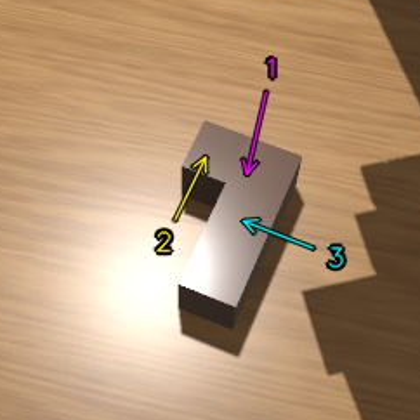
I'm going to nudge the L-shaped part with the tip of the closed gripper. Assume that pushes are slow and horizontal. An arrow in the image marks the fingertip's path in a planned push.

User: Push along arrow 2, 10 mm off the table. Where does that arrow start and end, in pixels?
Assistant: From (174, 220) to (205, 157)

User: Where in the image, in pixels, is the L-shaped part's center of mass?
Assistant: (234, 217)

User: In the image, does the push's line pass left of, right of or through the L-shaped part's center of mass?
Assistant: Left of it

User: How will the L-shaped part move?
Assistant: It slides, and turns clockwise by about 35° (seen from above).
